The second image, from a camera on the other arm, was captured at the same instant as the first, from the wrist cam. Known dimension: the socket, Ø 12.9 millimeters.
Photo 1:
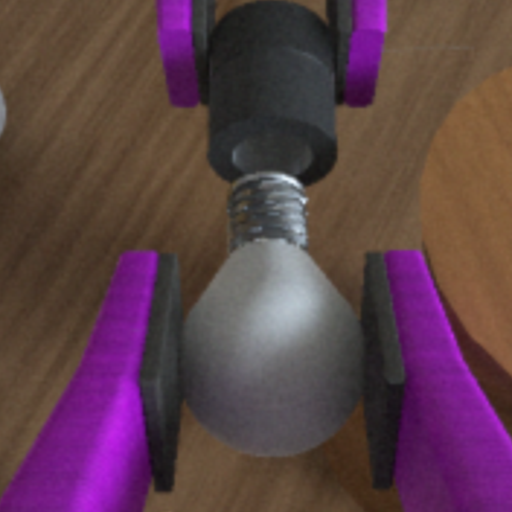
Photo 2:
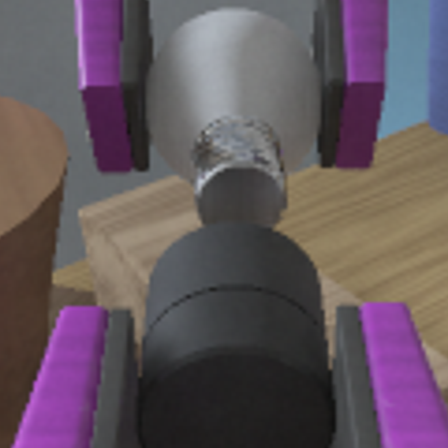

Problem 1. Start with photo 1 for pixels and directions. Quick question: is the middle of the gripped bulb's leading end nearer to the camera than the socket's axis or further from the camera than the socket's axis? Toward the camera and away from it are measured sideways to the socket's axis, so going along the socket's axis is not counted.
Nearer
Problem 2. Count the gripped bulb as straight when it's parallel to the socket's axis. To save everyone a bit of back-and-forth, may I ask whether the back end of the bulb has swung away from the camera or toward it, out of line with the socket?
Toward
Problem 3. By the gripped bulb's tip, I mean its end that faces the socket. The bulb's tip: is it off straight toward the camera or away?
Away, by 1.8°.
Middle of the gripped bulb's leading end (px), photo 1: (266, 193)
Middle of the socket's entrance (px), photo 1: (272, 157)
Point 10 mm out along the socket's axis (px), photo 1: (273, 210)
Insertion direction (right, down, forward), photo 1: [-0.02, -0.91, 0.41]
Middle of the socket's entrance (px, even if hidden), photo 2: (234, 297)
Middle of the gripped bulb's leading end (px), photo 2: (241, 203)
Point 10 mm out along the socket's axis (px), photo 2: (233, 252)
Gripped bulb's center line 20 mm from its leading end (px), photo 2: (235, 127)
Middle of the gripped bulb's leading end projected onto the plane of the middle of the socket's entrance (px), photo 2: (242, 251)
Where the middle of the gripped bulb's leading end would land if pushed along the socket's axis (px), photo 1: (265, 132)
